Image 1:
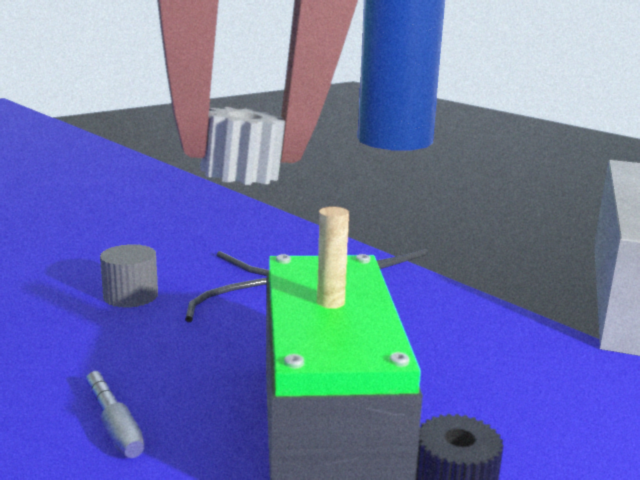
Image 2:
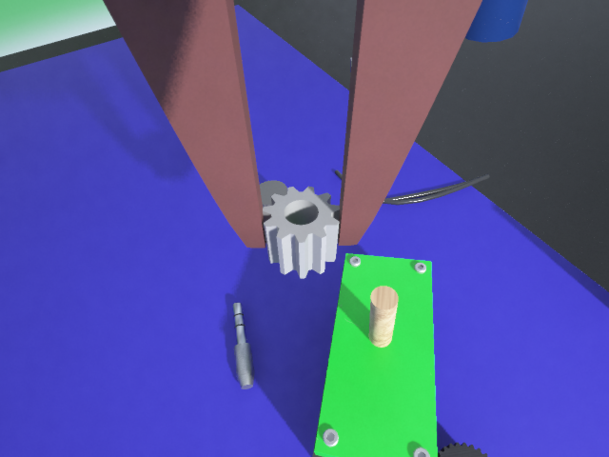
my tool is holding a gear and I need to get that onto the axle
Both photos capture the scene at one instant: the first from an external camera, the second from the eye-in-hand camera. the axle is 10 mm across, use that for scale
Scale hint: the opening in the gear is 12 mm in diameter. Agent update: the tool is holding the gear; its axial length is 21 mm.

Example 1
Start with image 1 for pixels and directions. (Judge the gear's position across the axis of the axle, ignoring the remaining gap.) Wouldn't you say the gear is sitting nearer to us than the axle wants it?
No
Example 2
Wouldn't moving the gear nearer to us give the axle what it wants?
Yes
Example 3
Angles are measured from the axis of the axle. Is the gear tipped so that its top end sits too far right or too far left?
right
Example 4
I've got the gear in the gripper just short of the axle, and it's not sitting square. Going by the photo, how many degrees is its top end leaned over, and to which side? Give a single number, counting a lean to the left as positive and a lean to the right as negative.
-6.0°
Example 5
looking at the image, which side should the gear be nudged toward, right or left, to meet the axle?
right
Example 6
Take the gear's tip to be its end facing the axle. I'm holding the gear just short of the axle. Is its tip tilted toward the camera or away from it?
Toward the camera.
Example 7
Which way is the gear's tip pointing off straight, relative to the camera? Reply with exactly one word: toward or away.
toward
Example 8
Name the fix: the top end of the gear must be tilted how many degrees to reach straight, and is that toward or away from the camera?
1.9 degrees toward the camera
